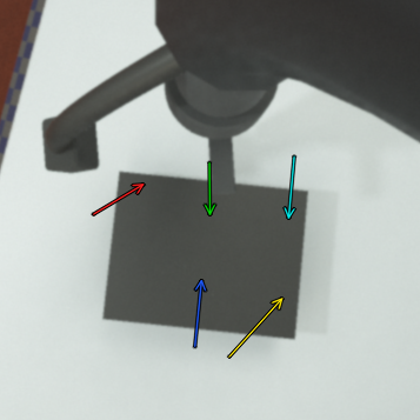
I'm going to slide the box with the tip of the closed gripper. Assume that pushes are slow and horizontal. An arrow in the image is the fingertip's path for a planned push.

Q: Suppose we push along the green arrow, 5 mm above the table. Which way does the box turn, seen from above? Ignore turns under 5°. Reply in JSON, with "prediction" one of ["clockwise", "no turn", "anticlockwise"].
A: {"prediction": "no turn"}
